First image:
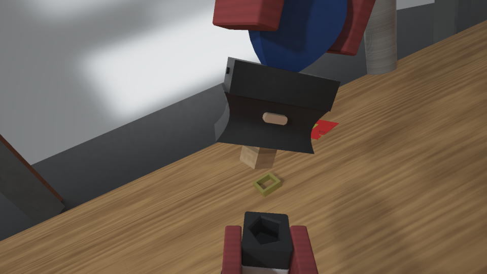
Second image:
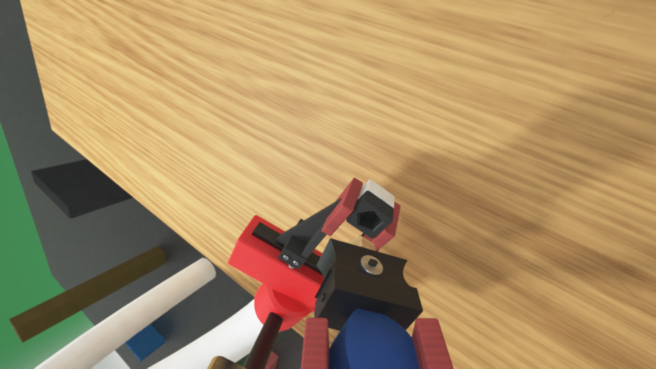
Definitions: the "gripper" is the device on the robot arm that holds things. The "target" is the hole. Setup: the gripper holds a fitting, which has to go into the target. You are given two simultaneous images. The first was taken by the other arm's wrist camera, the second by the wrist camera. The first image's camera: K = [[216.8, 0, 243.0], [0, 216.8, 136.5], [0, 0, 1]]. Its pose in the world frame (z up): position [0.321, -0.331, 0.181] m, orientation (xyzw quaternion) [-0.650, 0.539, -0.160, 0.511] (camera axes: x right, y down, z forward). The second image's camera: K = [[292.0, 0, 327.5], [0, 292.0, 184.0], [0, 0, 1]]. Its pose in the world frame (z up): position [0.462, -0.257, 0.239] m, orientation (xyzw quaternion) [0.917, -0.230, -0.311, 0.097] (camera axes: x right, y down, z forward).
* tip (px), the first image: (256, 161)
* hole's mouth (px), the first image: (266, 229)
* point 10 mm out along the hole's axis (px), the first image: (268, 211)
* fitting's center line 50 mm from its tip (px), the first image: (291, 18)
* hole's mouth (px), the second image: (368, 220)
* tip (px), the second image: (359, 246)
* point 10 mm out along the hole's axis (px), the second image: (366, 232)
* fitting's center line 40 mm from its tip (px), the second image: (368, 331)
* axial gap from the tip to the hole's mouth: 28.8 mm
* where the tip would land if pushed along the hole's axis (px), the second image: (367, 208)
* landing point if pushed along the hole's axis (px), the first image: (253, 216)

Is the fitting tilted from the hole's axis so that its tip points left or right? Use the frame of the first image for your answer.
left

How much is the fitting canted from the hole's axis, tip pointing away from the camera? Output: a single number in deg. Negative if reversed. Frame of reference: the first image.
-7

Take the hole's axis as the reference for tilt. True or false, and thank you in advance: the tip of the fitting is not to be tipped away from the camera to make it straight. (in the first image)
False

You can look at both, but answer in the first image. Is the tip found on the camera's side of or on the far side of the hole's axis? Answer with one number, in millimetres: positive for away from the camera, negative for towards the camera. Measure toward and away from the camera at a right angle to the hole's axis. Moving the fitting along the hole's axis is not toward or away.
6.2

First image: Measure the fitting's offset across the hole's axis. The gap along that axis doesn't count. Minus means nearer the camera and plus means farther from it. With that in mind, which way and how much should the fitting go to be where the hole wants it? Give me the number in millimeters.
-6.2 mm

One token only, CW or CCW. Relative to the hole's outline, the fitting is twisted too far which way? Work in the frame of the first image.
CCW

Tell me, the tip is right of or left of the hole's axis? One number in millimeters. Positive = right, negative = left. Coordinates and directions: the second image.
-1.9

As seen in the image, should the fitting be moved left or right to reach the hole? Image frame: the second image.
Right
